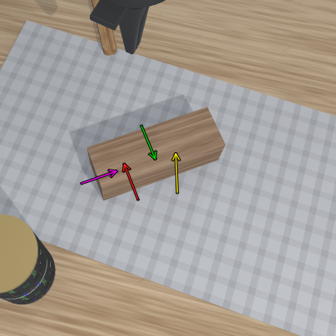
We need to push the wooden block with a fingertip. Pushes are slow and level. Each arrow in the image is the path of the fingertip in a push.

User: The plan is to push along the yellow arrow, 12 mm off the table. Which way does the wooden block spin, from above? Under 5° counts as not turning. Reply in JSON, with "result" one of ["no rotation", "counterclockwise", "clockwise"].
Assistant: {"result": "counterclockwise"}
